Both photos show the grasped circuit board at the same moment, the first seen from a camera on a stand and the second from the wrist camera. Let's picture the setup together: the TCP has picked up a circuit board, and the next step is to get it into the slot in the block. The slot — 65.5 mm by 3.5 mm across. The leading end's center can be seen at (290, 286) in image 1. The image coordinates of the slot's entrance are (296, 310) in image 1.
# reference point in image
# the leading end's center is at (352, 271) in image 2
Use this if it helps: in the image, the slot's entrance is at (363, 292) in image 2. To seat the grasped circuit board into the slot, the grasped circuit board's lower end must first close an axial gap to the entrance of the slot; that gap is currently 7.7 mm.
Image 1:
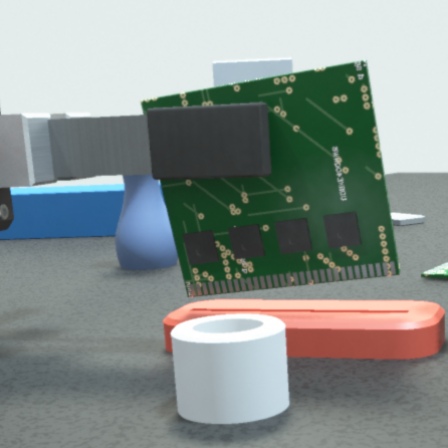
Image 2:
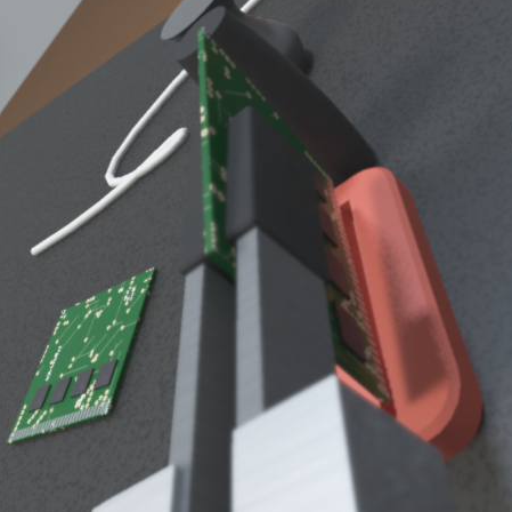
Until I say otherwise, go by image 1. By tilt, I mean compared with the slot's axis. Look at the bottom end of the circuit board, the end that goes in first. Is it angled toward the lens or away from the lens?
away
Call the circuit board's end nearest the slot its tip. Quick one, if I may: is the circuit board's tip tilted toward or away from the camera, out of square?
Away
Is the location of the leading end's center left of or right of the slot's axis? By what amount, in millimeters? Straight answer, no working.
left, 1.2 mm
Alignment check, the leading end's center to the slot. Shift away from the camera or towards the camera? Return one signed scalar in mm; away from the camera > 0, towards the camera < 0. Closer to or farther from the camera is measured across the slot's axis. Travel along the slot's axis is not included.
2.4
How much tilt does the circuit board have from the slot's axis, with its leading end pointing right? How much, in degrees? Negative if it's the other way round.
8.1
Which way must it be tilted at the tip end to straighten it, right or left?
left
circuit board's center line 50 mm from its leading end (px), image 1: (254, 107)
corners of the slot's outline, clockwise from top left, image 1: (188, 310), (193, 308), (409, 310), (407, 313)
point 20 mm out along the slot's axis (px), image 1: (292, 241)
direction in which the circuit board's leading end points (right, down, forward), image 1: [0.18, 0.92, 0.35]
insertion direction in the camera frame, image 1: [0.05, 0.97, 0.25]
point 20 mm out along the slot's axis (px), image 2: (310, 247)
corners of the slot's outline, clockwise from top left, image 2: (339, 206), (349, 199), (398, 418), (383, 425)
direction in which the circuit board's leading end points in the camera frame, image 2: [0.55, 0.62, 0.56]
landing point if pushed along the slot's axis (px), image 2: (372, 288)
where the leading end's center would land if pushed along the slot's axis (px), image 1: (292, 312)
